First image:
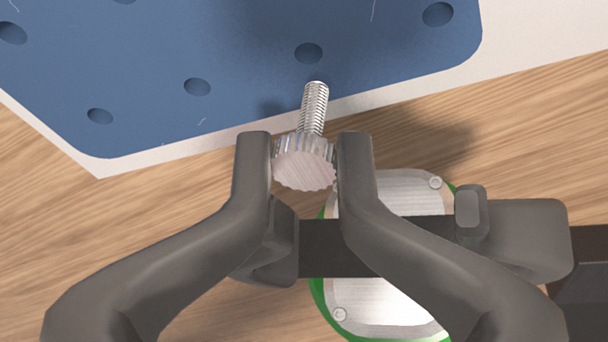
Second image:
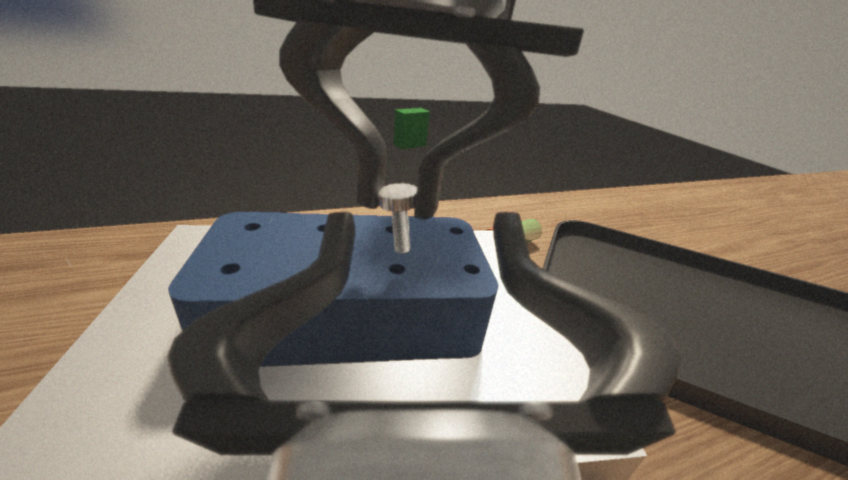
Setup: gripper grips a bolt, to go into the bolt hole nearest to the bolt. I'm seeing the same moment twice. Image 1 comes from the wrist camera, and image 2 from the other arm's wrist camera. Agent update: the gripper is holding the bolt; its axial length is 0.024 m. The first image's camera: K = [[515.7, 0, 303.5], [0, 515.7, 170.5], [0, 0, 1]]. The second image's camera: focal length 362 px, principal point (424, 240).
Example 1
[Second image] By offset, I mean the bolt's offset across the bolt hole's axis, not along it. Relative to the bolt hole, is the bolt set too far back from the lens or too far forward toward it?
Too far forward toward the lens, 1.8 mm.
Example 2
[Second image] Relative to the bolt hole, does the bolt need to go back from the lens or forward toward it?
Back from the lens, 1.8 mm.
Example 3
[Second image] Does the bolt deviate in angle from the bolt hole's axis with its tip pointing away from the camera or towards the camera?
towards
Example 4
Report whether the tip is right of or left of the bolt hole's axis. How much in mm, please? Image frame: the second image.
right, 1.5 mm
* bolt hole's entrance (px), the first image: (308, 53)
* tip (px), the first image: (317, 89)
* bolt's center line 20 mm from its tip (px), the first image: (305, 156)
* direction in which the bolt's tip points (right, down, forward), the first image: [0.14, -0.80, 0.58]
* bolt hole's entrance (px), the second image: (397, 269)
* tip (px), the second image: (402, 249)
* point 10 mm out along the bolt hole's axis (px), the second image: (398, 248)
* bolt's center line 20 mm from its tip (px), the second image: (398, 201)
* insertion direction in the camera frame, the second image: [-0.10, 0.85, 0.52]
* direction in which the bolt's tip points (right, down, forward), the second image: [0.04, 0.87, 0.49]
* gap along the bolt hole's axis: 10.7 mm
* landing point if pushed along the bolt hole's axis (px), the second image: (400, 271)
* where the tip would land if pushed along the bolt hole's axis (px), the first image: (316, 57)
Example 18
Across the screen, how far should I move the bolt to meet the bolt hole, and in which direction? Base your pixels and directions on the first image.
1.9 mm to the left
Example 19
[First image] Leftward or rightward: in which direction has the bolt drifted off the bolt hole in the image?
Rightward
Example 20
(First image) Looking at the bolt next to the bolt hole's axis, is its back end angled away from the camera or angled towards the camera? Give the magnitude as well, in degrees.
0°
